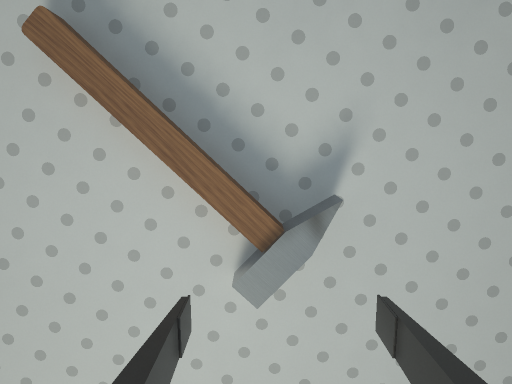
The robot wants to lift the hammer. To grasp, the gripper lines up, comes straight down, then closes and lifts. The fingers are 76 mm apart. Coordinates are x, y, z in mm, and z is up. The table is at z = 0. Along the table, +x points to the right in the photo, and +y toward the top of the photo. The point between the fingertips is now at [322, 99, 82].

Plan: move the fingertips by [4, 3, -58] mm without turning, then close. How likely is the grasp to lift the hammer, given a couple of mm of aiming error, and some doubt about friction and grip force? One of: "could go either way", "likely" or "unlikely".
unlikely
